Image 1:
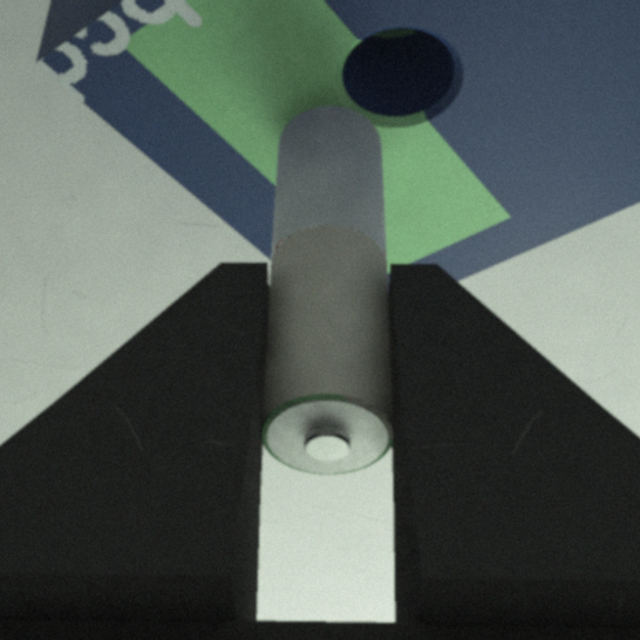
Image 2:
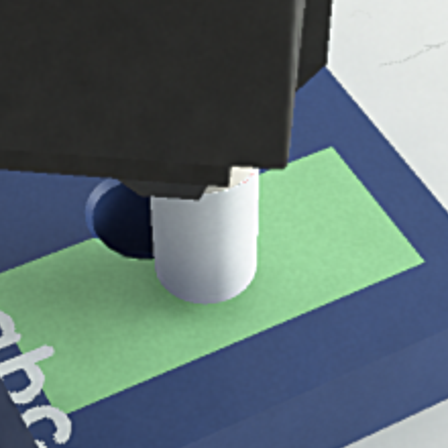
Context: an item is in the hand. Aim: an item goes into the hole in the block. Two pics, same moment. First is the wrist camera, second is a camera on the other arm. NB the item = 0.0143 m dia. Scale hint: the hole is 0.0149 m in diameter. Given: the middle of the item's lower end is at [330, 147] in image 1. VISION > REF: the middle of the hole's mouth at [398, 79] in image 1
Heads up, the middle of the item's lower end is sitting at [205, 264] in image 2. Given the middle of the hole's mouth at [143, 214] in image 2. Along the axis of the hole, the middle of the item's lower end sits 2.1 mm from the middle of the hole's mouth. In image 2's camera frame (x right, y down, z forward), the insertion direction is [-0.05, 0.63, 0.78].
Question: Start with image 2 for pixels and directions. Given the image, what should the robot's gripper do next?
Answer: Swing the item's rear end 6 degrees right, pivoting on its tip. Move the item 9.7 mm left and 9.3 mm away from the camera. Then slide it straight in.
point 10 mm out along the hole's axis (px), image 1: [402, 131]
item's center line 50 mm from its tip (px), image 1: [327, 438]
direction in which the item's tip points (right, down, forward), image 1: [0.02, -0.74, 0.67]
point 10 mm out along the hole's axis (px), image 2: [147, 170]
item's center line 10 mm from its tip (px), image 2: [204, 220]
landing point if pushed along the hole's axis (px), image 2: [204, 273]
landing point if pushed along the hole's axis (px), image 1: [329, 136]
